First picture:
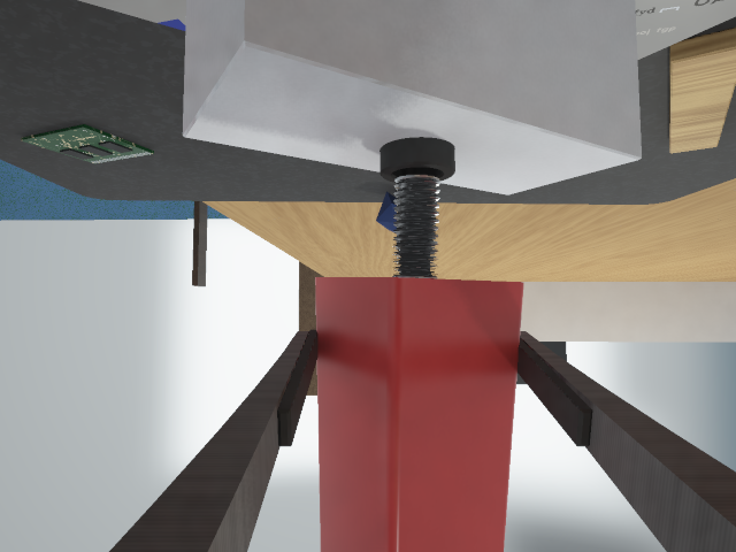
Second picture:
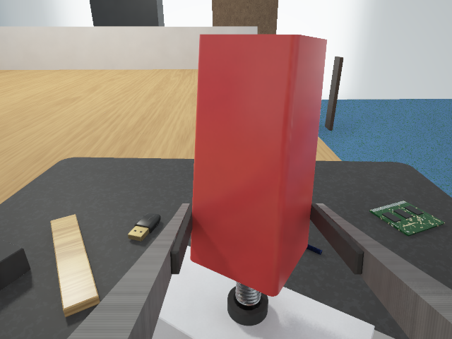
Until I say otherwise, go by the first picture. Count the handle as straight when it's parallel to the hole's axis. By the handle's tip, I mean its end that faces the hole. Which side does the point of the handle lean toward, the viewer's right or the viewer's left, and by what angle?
The viewer's right, 2°
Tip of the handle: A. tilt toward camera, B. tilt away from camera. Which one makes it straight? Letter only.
B
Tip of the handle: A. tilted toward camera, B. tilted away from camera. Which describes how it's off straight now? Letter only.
A
